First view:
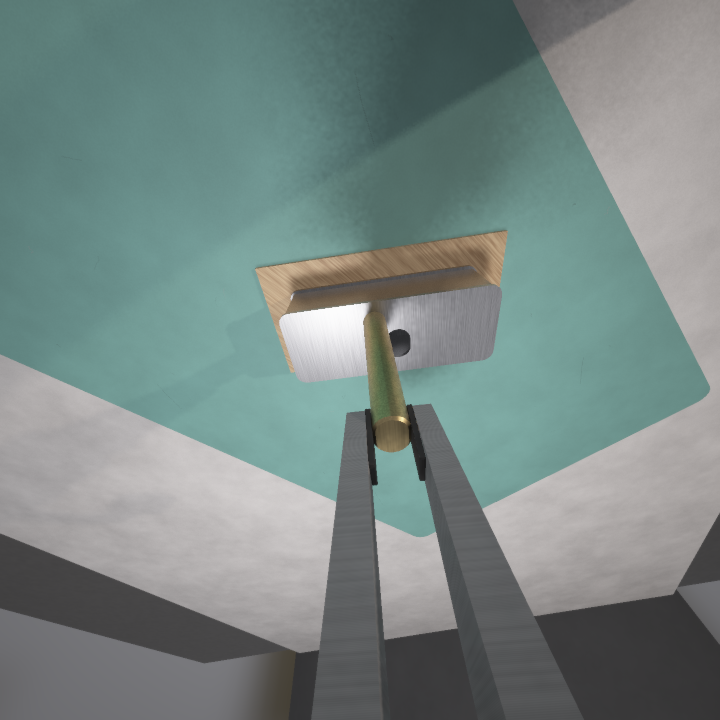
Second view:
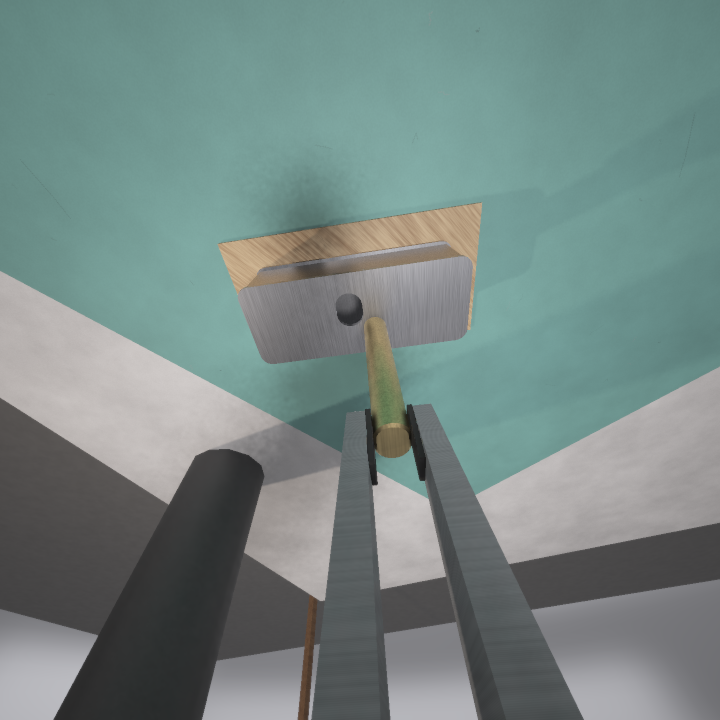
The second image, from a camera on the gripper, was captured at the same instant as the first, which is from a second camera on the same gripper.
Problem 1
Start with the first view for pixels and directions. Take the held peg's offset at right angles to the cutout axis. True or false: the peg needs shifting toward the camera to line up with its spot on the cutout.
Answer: False

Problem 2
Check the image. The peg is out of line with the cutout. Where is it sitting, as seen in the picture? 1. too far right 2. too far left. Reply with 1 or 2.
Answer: 2

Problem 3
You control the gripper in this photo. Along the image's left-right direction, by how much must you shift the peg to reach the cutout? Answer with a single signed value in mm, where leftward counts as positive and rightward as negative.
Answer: -11.4 mm
